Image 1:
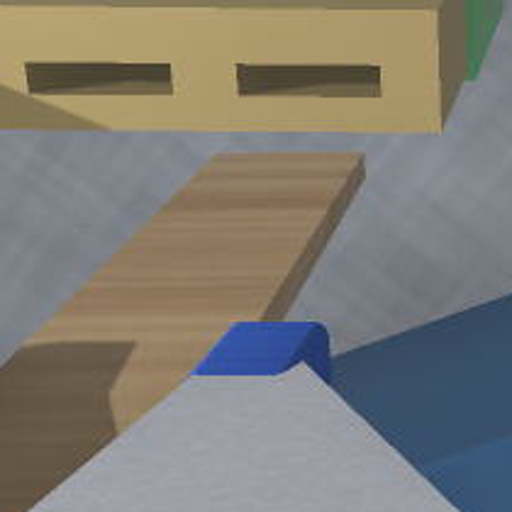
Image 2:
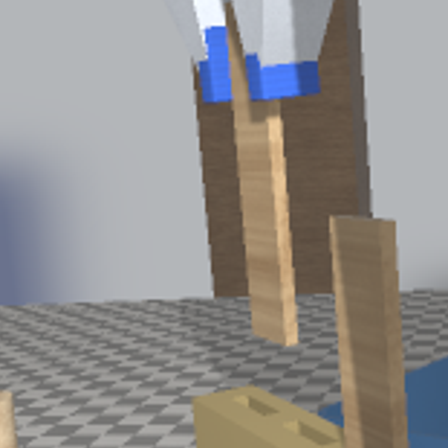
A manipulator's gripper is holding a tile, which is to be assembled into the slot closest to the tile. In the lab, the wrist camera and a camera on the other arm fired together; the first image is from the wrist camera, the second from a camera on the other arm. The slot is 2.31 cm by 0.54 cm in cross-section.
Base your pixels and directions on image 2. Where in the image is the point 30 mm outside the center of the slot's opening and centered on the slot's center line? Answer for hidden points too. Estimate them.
(246, 303)
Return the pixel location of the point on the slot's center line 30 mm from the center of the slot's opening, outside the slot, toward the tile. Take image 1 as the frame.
(258, 133)
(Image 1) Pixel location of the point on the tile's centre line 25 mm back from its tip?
(245, 224)
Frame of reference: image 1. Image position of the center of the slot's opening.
(309, 80)
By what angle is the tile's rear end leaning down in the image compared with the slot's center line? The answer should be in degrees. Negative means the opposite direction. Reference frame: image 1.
0
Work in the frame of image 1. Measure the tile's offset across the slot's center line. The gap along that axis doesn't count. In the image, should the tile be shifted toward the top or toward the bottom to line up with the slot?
Toward the top
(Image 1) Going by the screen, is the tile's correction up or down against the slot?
The correction is up on the screen.
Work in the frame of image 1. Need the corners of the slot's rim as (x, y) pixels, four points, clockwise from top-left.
(235, 63), (380, 65), (381, 97), (238, 96)
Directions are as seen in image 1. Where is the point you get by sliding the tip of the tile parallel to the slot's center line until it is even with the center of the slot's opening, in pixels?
(318, 131)
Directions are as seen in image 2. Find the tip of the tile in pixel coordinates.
(275, 339)
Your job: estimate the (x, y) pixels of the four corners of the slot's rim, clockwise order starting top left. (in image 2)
(231, 398), (247, 394), (281, 411), (264, 415)
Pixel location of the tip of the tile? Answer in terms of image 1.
(292, 165)
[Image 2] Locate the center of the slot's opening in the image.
(255, 404)
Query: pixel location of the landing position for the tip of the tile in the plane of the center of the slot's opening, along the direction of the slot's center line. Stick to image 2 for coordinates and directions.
(279, 398)
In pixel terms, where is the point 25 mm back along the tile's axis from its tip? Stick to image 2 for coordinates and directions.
(268, 254)
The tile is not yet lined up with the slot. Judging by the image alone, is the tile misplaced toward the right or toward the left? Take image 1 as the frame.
Toward the right
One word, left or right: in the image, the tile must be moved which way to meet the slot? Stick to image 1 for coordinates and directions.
left
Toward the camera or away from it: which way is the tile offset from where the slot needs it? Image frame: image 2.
Away
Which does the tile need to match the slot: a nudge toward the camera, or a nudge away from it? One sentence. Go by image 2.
It needs a nudge toward the camera.
